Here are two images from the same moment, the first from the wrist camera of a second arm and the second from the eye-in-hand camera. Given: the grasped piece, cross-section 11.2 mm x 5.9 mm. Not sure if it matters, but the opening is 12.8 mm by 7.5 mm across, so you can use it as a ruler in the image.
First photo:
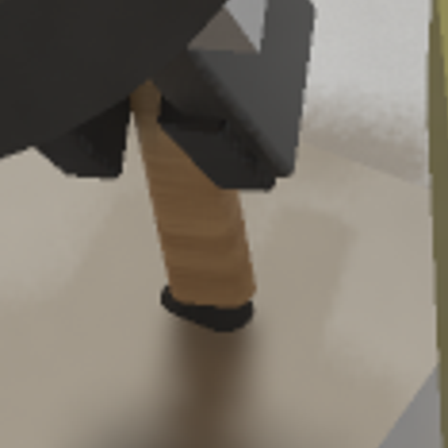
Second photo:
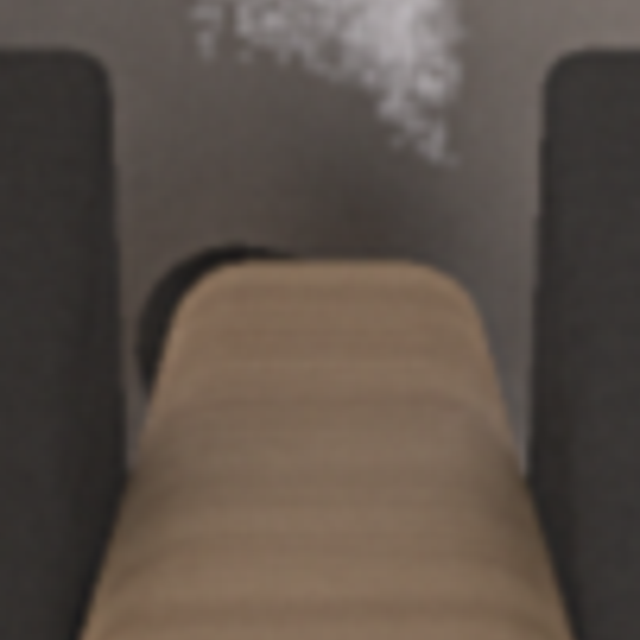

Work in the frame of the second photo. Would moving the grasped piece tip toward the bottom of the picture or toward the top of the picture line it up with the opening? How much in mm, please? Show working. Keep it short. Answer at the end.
Leading end at [327, 343], opening at [306, 367]
Gap along the axis ≈ 1.6 mm
Pushed straight in, it lands at [323, 339]
Its miss has a component of 27.6 px toward the top of the picture
Scale that way ≈ 27.23 px/mm
Offset = 27.6 / 27.23 = 1.0 mm
=> Down, 1.0 mm
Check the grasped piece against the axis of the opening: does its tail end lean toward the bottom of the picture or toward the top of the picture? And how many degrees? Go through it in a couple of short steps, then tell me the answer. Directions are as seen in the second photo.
Leading end at [327, 343]
30 mm back along its center line: [327, 485]
If it were straight, that would be at [414, 419]
The difference has a component of 65.8 px toward the bottom of the picture
At about 34.56 px/mm, that's 65.8 / 34.56 = 1.9 mm
Its tail end leans asin(1.9 / 30) = 4° that way, so its leading end points toward the top of the picture
=> Down, 4 degrees
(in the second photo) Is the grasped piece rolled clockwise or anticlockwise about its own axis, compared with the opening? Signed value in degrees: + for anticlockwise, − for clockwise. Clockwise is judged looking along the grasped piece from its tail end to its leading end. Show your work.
Across its leading end, its midline runs from [174, 343] to [480, 343]
Matched to the opening, that would run from [180, 298] to [473, 387]
So it's rolled about 17° anticlockwise
=> 17
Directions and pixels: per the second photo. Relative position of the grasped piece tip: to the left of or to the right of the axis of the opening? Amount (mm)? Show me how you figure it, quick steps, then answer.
Leading end at [327, 343], opening at [306, 367]
Gap along the axis ≈ 1.6 mm
Pushed straight in, it lands at [323, 339]
Its miss has a component of 17.3 px to the right
Scale that way ≈ 27.19 px/mm
Offset = 17.3 / 27.19 = 0.6 mm
=> Right, 0.6 mm
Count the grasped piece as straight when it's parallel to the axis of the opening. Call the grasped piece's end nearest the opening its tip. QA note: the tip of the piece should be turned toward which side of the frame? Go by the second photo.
Left
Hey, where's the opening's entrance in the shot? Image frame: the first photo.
[207, 303]
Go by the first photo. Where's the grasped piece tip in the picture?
[213, 289]
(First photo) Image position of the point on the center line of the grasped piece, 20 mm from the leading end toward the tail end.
[191, 179]
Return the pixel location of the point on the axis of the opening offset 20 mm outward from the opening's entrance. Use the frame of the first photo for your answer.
[200, 188]
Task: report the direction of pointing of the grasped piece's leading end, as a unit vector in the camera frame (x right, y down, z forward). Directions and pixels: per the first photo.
[0.12, 0.70, 0.70]
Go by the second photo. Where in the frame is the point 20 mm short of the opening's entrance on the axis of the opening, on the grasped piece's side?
[355, 417]
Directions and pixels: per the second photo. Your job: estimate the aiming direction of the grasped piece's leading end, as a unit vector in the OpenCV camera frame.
[0.00, -0.18, 0.98]
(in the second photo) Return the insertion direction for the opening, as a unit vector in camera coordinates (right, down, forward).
[-0.08, -0.12, 0.99]
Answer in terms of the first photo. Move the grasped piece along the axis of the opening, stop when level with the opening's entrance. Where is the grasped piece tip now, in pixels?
[213, 298]
